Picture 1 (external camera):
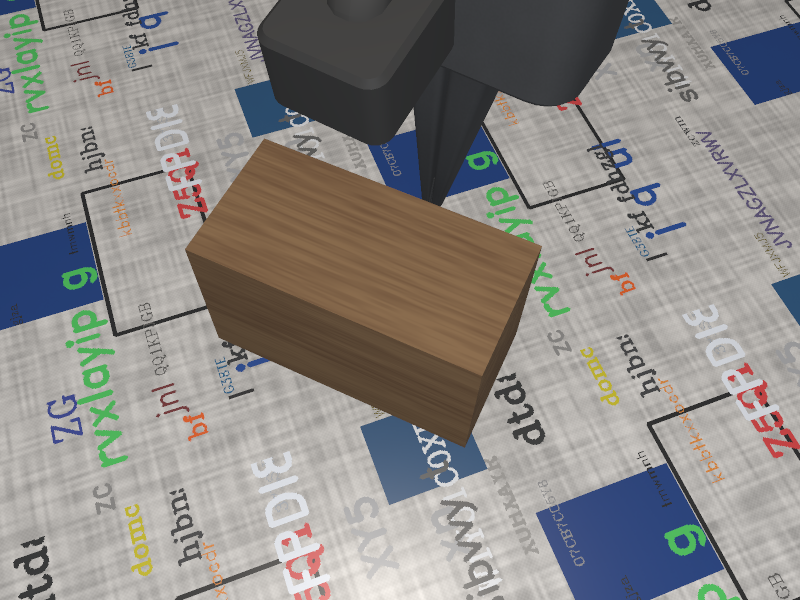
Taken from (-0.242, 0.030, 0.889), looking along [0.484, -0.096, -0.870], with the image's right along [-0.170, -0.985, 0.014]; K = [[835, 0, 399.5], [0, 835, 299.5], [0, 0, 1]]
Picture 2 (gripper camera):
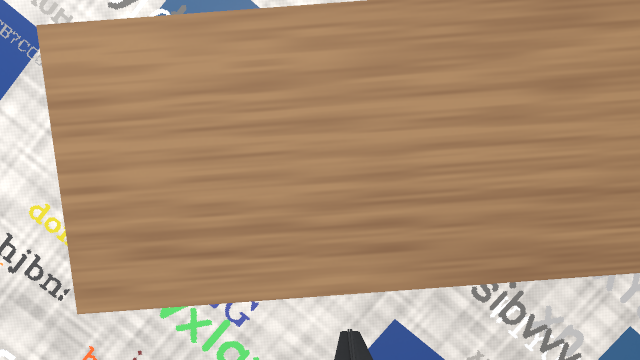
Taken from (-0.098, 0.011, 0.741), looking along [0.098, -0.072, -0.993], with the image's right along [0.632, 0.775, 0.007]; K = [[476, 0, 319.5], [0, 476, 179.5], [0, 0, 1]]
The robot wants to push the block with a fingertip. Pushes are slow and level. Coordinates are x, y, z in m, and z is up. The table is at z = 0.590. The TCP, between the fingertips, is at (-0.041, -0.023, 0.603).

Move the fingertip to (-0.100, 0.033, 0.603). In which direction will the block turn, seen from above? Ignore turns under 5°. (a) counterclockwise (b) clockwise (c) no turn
a

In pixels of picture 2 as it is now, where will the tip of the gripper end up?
(373, 67)

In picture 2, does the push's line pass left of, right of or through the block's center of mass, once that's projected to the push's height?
Right of it
